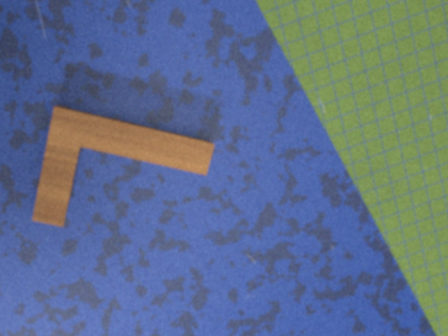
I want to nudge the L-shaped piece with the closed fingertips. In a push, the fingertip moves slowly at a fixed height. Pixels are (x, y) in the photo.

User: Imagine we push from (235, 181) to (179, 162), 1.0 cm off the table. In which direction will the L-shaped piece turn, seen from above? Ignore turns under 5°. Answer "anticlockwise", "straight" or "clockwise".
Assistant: straight
